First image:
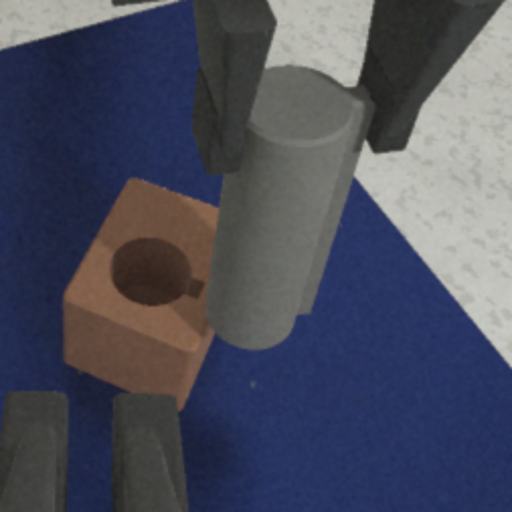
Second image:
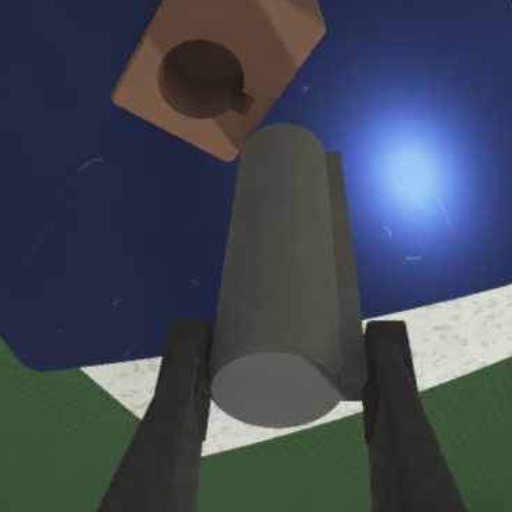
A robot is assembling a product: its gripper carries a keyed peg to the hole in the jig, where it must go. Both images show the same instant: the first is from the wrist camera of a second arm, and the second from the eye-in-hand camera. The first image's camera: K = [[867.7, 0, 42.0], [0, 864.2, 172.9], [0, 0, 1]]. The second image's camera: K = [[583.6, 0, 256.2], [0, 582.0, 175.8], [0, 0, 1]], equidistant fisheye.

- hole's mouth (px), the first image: (150, 270)
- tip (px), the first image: (249, 312)
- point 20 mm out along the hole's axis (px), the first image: (154, 240)
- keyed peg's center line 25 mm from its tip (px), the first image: (257, 273)
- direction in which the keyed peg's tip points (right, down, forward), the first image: [0.06, 0.66, 0.75]
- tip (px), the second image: (283, 159)
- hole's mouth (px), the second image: (200, 80)
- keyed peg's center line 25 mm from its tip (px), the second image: (282, 196)
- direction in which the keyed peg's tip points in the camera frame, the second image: [0.05, -0.52, 0.85]
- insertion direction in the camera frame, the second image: [0.01, -0.55, 0.84]
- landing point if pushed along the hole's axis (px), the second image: (282, 146)
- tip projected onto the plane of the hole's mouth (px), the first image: (244, 326)
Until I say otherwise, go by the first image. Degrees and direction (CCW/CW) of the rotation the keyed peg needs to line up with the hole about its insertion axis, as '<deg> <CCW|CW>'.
33 CW
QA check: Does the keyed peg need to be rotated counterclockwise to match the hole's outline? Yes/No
No
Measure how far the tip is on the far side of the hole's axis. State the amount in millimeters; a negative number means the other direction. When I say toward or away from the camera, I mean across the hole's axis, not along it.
-14.1
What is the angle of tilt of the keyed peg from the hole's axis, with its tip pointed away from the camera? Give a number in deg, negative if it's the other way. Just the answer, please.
-1
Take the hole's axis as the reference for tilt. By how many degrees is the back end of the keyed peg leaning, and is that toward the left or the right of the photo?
3°, toward the left.
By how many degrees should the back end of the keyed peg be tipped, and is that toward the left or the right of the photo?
3°, toward the right.
